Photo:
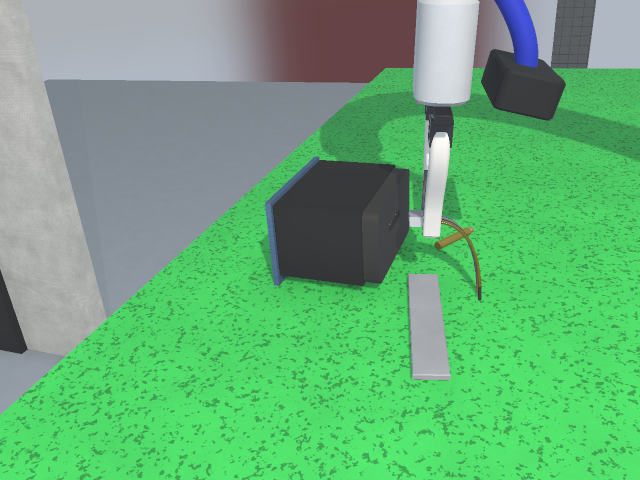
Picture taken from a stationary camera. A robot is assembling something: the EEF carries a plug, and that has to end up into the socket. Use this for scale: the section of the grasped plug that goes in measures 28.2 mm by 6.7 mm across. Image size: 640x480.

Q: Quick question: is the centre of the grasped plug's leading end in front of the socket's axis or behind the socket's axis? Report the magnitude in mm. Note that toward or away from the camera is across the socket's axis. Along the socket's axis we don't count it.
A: Hard to tell from this view: probably between 23.0 mm in front and 9.0 mm in front. I'd look again from closer, or from another side.
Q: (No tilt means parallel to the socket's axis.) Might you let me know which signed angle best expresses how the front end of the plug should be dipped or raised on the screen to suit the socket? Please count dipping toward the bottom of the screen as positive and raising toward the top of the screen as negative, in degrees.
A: -3°
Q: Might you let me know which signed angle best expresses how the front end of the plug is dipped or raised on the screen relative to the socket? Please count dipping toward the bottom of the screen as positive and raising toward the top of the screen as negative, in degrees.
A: +3°
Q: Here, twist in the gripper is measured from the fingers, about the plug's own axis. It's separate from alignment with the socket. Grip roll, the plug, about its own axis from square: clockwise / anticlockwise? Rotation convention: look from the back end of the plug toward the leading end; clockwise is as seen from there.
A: clockwise
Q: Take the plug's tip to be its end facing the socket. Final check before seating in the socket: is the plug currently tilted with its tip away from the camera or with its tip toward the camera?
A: It is tilted with its tip 13° toward the camera.
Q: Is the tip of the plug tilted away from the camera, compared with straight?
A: No
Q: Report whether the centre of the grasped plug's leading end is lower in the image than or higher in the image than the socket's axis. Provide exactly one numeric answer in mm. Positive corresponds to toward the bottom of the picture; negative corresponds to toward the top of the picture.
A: -2.7
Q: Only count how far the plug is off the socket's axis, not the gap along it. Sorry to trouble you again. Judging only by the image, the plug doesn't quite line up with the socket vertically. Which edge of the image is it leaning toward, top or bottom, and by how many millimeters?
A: Top, 2.7 mm
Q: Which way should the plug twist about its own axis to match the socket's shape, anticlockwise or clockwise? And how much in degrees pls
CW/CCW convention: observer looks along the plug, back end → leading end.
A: anticlockwise, 15°
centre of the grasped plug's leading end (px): [409, 217]
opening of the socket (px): [394, 220]
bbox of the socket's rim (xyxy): [389, 208, 399, 233]
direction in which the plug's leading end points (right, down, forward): [-0.99, -0.04, 0.11]
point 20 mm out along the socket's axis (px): [421, 223]
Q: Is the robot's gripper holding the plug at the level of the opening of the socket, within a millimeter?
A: no
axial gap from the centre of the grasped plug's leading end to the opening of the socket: 13.2 mm
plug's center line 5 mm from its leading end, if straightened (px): [416, 218]
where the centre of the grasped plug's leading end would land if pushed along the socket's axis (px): [390, 216]
